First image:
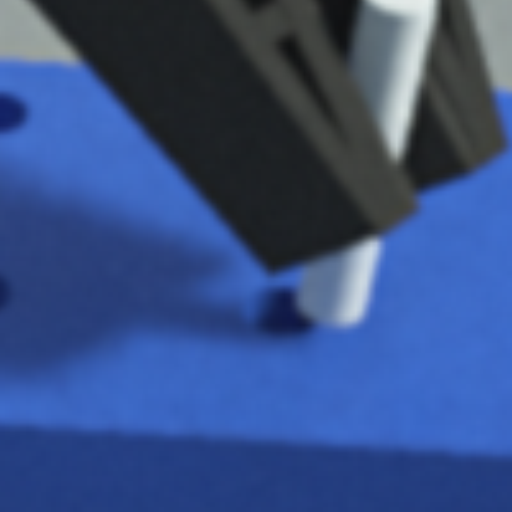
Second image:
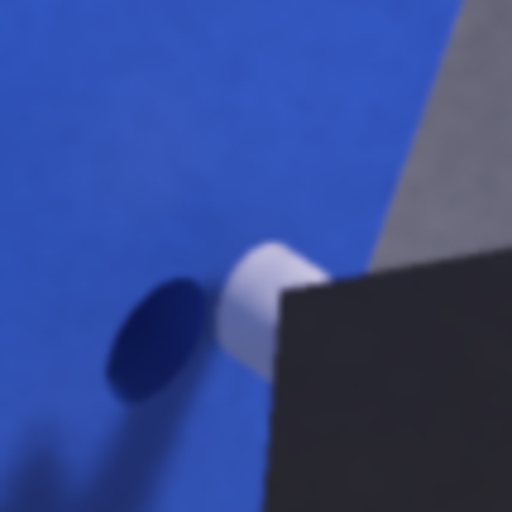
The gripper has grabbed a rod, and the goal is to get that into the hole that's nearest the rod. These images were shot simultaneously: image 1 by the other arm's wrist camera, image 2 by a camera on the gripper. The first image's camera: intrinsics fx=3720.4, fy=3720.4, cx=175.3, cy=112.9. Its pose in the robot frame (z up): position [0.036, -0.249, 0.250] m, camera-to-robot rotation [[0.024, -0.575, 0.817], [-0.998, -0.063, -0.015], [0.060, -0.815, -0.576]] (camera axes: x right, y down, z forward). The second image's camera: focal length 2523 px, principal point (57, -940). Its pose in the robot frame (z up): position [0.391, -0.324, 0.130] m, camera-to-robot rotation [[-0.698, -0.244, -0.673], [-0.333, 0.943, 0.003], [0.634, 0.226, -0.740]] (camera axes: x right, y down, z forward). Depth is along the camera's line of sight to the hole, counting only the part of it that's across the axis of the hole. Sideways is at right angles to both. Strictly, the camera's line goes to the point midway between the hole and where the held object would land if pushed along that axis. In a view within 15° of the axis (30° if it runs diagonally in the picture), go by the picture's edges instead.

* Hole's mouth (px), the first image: (281, 310)
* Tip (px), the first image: (329, 304)
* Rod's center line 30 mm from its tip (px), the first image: (396, 11)
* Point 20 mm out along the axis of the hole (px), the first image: (300, 119)
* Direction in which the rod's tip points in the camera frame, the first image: [-0.15, 0.81, 0.57]
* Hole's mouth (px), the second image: (157, 340)
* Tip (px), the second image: (255, 299)
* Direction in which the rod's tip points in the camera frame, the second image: [-0.66, -0.13, 0.74]
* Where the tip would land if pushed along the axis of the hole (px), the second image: (215, 264)
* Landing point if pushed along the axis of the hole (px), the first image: (326, 332)
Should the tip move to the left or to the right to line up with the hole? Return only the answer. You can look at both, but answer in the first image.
Left
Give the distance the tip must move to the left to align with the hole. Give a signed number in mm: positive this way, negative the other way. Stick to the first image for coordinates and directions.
4.0
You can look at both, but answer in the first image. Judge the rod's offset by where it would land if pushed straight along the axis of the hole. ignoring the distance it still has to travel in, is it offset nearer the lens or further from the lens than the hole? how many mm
nearer the lens, 2.3 mm
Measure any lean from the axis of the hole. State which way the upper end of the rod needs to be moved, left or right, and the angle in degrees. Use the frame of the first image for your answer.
Left, 5.4 degrees
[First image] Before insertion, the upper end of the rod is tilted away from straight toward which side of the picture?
Right
